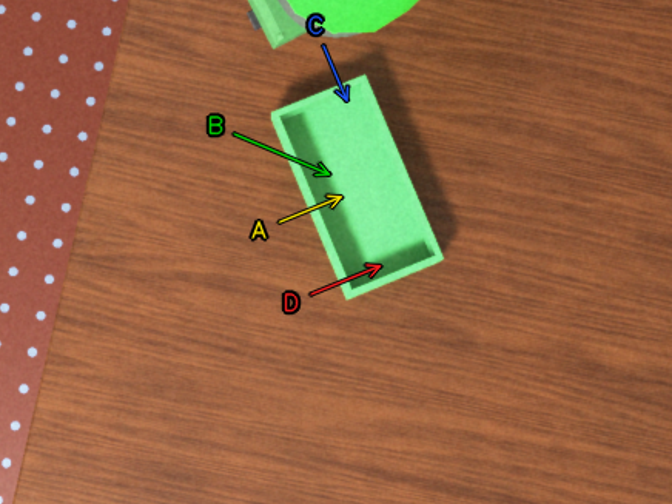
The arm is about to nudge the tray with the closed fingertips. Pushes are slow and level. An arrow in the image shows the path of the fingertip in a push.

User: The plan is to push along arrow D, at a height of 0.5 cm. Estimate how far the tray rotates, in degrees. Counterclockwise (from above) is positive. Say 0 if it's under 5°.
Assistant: 20

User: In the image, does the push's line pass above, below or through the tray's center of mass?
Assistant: Below it

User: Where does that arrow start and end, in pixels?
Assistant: From (310, 294) to (379, 266)
